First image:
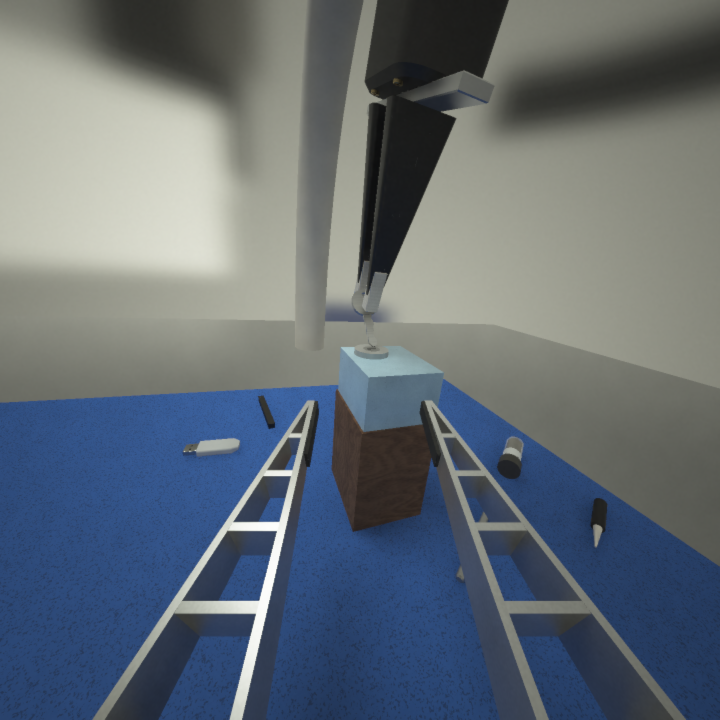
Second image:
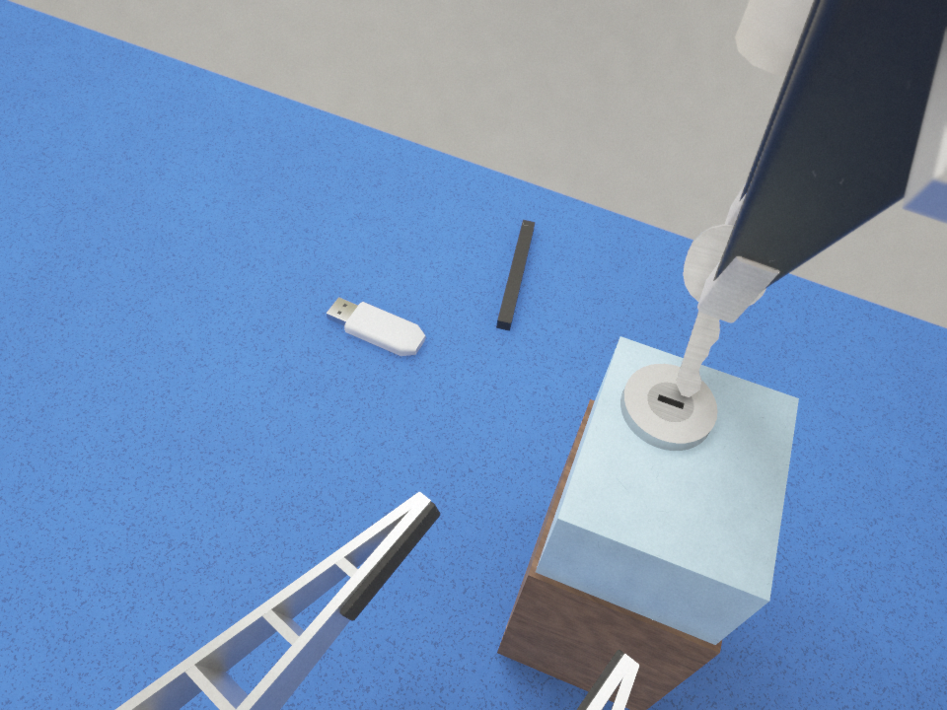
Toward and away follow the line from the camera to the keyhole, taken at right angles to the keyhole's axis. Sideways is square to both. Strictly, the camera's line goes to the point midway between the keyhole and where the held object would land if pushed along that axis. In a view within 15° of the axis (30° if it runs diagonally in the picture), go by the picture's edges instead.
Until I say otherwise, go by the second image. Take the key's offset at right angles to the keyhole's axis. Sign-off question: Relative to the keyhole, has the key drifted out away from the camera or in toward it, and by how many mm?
Out away from the camera, 4 mm
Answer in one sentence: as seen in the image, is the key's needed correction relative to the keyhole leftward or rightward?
Its needed correction is leftward.
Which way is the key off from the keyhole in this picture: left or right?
right
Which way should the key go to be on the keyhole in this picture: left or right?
left
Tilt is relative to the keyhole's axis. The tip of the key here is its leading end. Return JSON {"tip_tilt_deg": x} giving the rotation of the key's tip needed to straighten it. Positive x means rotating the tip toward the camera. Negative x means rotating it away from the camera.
{"tip_tilt_deg": -33}
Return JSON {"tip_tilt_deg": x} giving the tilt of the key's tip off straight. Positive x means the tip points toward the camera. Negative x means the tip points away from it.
{"tip_tilt_deg": 33}
